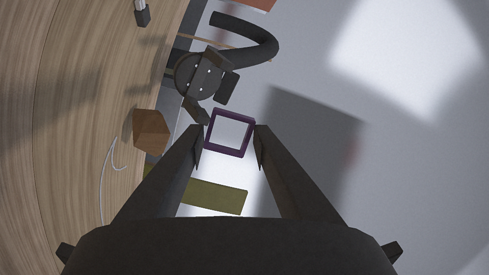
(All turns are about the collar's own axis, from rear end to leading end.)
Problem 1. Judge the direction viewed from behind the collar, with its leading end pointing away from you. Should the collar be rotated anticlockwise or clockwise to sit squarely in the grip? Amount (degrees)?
Anticlockwise, 16°
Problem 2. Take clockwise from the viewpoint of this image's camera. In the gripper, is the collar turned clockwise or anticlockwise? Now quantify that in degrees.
Clockwise, 16°
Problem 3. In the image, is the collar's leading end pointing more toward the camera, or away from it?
Away
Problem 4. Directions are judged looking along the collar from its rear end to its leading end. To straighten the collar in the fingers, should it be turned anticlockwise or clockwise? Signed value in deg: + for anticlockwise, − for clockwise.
16
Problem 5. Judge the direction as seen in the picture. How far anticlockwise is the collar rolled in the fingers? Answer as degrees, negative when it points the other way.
-16
